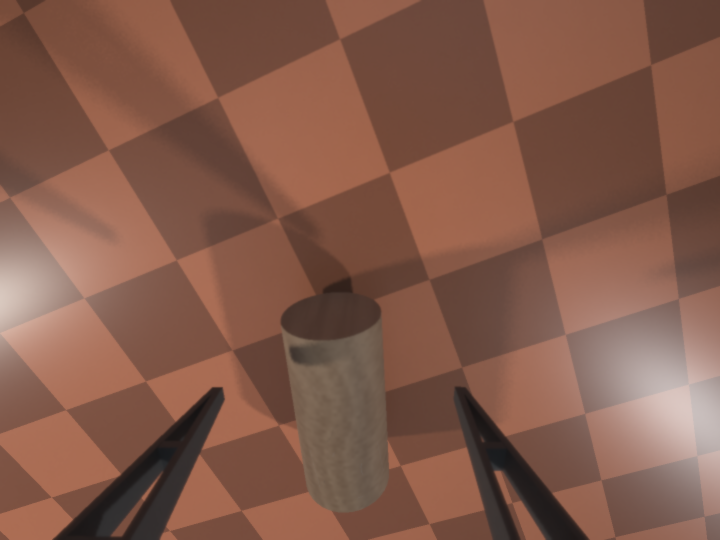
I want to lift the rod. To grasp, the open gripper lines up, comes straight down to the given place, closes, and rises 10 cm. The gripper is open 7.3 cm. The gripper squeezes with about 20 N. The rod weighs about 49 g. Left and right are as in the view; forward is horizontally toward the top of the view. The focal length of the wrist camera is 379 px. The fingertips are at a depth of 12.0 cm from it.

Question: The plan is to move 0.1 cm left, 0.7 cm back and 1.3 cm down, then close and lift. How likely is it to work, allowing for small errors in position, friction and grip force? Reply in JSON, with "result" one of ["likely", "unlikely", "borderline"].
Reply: {"result": "borderline"}
